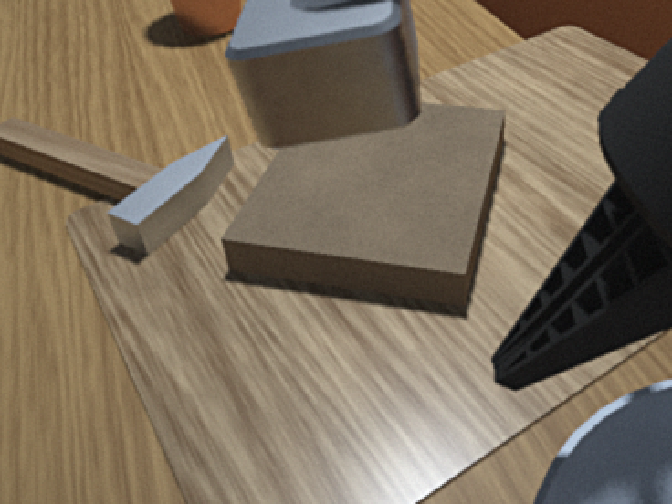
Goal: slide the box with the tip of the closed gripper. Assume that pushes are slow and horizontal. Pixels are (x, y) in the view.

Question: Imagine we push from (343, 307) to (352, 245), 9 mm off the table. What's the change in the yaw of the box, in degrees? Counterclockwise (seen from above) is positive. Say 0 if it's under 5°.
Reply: 0
